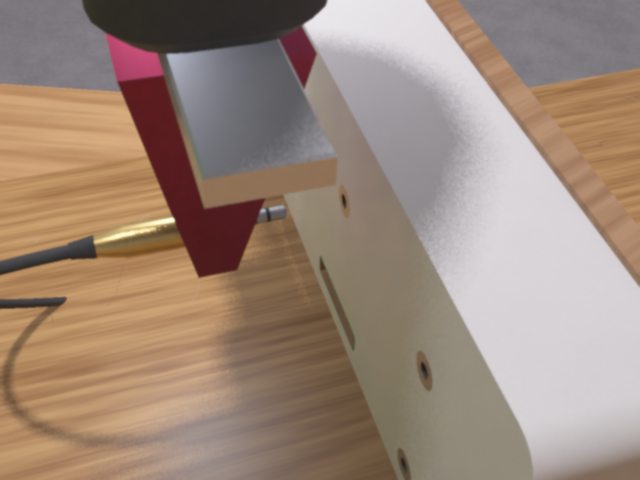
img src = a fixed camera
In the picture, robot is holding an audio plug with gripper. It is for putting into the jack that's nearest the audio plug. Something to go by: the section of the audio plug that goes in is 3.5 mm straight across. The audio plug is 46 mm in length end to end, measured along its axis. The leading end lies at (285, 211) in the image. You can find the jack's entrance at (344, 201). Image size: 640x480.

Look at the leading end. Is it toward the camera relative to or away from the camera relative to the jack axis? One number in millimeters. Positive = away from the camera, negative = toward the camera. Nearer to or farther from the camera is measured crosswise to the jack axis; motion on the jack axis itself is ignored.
-1.4
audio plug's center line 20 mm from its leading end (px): (206, 226)
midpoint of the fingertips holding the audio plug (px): (208, 243)
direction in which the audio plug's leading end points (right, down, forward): [0.96, -0.19, 0.23]
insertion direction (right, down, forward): [0.96, -0.19, 0.23]
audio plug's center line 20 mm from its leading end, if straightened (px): (206, 226)
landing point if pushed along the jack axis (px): (345, 200)
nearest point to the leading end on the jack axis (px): (284, 212)
